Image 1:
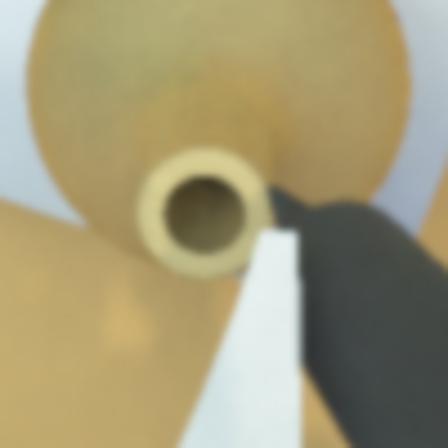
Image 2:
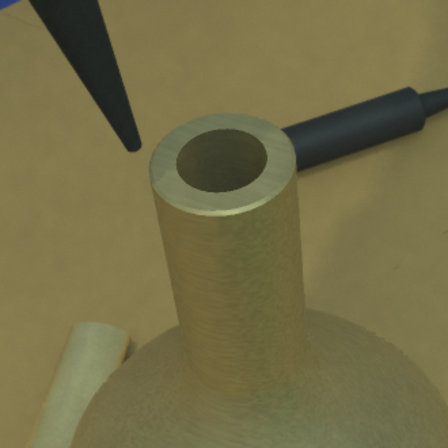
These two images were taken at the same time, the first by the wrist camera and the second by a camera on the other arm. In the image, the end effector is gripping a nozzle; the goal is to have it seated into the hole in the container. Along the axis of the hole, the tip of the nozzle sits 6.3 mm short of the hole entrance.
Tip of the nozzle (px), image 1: [272, 191]
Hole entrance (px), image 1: [204, 214]
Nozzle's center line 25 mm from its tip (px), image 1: [318, 249]
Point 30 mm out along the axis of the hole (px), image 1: [195, 302]
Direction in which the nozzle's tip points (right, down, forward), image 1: [-0.15, -0.17, 0.97]
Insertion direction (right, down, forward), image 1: [0.02, -0.22, 0.98]
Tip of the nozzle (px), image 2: [134, 146]
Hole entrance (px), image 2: [221, 160]
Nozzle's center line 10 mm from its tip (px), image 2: [101, 77]
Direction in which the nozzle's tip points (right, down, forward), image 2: [0.27, 0.58, 0.77]
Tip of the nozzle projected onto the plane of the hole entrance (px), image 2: [143, 187]
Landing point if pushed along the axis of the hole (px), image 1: [272, 176]

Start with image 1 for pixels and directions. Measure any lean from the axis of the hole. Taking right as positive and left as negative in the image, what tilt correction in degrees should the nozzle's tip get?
10°

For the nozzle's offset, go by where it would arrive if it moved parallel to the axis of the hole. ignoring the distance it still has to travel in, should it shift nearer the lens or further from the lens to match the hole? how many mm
further from the lens, 5.1 mm

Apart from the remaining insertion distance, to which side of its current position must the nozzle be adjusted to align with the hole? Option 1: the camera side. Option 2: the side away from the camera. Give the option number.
2

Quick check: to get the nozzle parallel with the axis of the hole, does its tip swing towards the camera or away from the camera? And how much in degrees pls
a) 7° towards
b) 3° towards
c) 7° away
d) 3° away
b

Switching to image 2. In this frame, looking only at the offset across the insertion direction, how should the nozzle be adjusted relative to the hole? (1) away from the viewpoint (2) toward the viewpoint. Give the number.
1

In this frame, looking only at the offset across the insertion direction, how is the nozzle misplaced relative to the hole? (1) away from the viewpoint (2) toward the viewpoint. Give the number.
2
